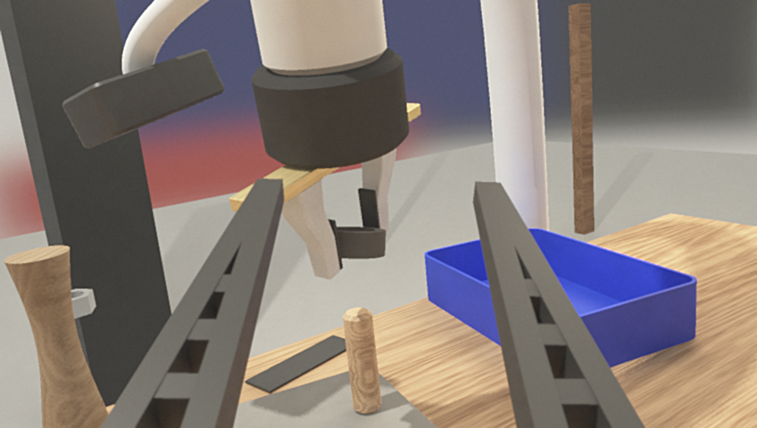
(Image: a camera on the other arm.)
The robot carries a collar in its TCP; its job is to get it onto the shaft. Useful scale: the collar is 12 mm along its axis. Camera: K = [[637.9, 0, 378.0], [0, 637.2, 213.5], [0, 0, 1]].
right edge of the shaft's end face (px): [367, 310]
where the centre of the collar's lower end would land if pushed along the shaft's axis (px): [360, 319]
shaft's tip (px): [357, 311]
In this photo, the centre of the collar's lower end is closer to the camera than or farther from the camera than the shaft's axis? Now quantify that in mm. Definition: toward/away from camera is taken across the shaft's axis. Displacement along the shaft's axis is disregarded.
closer, 11 mm
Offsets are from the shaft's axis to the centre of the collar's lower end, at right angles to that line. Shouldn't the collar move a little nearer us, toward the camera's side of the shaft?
No
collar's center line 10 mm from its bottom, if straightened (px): [350, 234]
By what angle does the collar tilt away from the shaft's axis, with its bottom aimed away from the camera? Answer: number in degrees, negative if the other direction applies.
-9
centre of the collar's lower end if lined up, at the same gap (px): [350, 248]
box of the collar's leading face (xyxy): [320, 250, 385, 259]
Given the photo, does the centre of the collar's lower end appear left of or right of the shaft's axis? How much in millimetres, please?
right, 1 mm
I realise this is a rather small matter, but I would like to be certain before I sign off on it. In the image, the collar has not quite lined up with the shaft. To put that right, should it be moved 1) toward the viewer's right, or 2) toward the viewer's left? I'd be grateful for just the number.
2
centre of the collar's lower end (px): [352, 254]
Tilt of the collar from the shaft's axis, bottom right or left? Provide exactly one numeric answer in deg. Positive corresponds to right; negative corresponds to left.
-8
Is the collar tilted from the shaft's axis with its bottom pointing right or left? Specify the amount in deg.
left, 8 deg
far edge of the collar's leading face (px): [351, 250]
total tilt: 12 deg
